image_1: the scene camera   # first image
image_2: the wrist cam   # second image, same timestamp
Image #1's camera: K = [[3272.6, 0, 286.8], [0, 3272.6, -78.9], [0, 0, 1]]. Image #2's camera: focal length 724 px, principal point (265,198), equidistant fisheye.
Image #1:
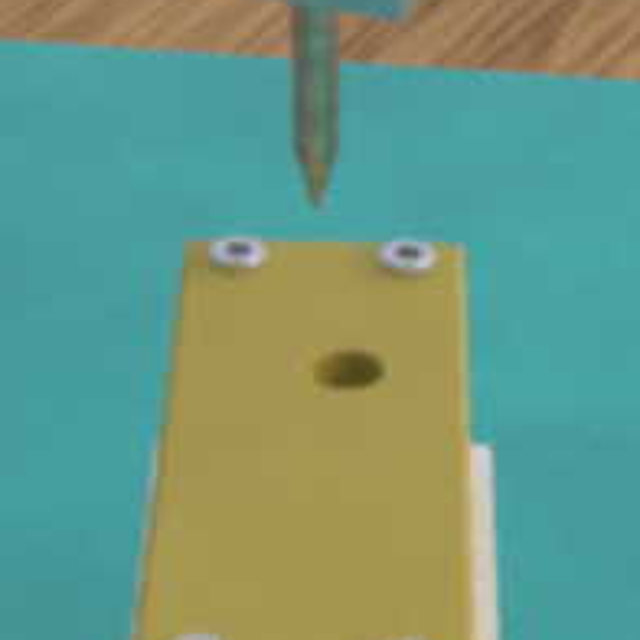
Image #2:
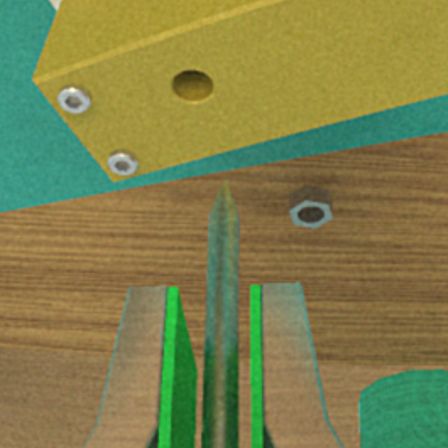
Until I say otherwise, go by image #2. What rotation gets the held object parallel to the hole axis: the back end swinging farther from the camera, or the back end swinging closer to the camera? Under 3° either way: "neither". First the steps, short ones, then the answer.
If it were straight, the held object would be seen about 49° from end-on
It's seen about 49° from end-on
Its back end leans 49 - 49 = 0°
=> neither
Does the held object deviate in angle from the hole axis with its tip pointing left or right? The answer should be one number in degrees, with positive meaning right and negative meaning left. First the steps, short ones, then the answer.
Tip at (225,181)
30 mm back along its center line: (221,374)
If it were straight, that would be at (214,375)
The difference has a component of 6.6 px right
At about 8.59 px/mm, that's 6.6 / 8.59 = 0.8 mm
Its back end leans asin(0.8 / 30) = 2° that way, so its tip points left
=> -2
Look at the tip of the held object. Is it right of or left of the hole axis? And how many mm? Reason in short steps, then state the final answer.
Tip at (225,181), hole at (192,87)
Gap along the axis ≈ 19.7 mm
Pushed straight in, it lands at (230,89)
Its miss has a component of 38.2 px right
Scale that way ≈ 6.28 px/mm
Offset = 38.2 / 6.28 = 6.1 mm
=> Right, 6.1 mm
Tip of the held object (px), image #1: (316,207)
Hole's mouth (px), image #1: (345,367)
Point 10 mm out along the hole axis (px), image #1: (346,272)
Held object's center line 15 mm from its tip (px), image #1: (315,55)
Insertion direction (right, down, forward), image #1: [0.00, 0.92, 0.40]
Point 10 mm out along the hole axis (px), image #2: (187,131)
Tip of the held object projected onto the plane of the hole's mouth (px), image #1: (314,399)
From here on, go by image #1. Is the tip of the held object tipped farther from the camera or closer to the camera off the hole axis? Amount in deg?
Farther, 1°
